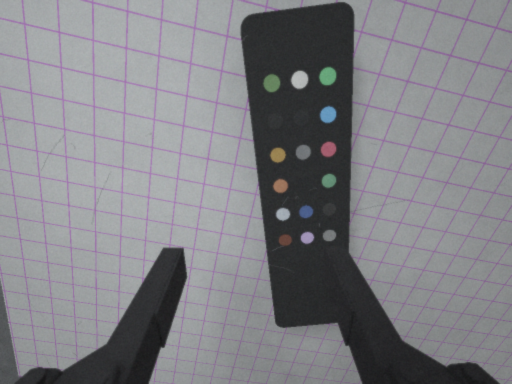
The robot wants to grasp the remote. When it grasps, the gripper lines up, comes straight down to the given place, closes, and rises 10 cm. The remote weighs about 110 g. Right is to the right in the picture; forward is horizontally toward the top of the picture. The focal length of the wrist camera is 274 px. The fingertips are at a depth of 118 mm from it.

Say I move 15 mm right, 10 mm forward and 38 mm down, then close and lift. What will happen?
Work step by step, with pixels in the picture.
Open fingertips: (227, 202) and (337, 201)
Their height above the table: 11 mm
Way in: a finger hits the remote at (340, 219).
Answer: A finger hits the remote on the way in.

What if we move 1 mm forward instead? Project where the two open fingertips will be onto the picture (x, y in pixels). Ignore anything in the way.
(185, 261) and (323, 259)

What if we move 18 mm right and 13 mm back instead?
(229, 286) and (360, 285)
